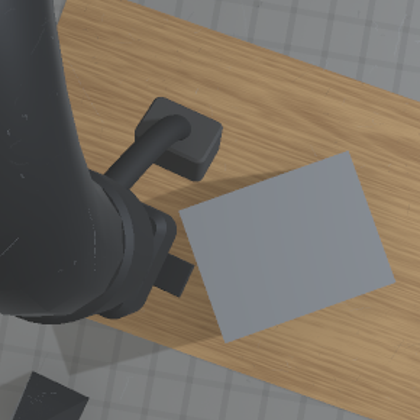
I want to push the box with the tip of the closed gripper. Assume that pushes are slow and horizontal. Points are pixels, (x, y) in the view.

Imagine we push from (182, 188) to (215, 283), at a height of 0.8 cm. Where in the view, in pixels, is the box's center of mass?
(287, 246)

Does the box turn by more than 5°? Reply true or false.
true
